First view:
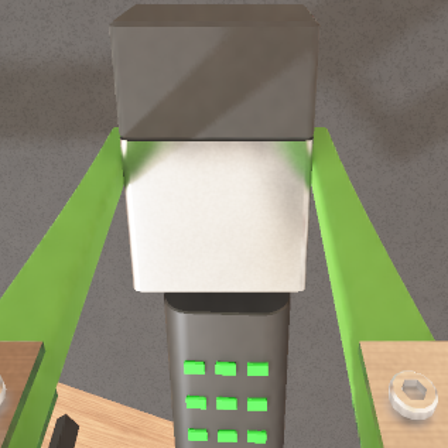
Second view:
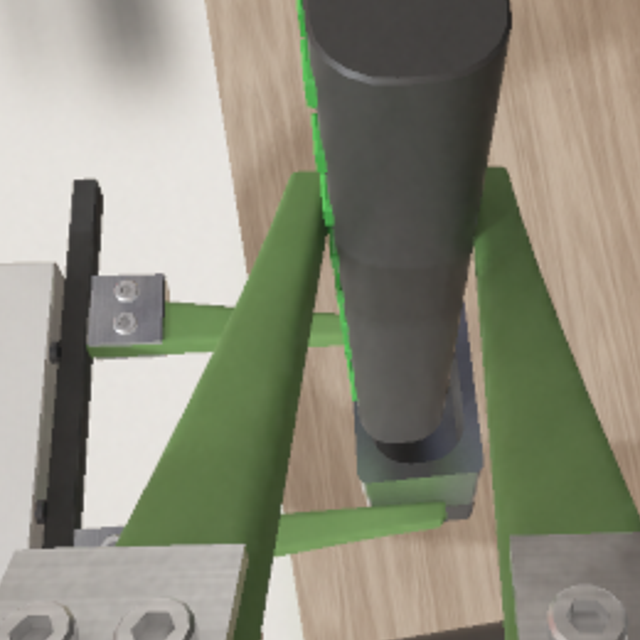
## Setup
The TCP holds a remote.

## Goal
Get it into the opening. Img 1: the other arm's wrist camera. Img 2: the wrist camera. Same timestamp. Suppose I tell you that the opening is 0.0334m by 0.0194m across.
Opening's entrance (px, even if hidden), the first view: [221, 259]
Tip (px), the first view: [227, 289]
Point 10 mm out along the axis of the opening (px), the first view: [222, 292]
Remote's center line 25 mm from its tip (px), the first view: [228, 364]
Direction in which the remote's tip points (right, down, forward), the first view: [0.00, -0.91, -0.41]
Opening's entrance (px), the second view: [413, 381]
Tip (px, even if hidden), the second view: [396, 366]
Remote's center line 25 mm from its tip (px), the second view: [396, 323]
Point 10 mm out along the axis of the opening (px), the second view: [412, 367]
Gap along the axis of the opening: 6.8 mm
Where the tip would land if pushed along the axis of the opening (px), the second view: [397, 376]
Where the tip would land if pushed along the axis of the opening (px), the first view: [227, 266]
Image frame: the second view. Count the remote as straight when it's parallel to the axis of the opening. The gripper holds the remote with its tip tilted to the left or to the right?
The tip is tilted to the left.
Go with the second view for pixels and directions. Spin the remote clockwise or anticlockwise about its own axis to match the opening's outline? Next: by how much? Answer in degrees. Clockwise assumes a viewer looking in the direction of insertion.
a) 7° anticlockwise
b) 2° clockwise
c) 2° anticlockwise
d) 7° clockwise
b
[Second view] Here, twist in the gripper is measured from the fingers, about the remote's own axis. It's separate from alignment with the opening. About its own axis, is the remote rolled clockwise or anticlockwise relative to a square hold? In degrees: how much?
6° anticlockwise
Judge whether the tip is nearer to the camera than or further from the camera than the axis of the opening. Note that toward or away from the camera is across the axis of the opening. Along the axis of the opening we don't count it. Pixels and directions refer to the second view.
Further
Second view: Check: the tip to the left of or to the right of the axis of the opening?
Left
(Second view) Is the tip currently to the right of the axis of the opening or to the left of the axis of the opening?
Left
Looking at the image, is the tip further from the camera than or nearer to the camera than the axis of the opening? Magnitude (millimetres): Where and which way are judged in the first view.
3.2 mm nearer
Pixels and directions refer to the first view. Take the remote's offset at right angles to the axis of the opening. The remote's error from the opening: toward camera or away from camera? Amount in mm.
Toward camera, 3.2 mm.
